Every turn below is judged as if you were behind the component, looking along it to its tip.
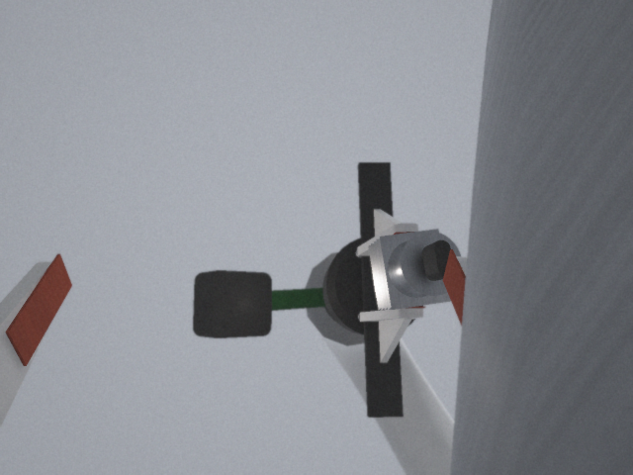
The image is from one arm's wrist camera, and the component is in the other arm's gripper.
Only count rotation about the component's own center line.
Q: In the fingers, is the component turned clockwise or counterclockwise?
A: clockwise
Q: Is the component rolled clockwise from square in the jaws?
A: yes
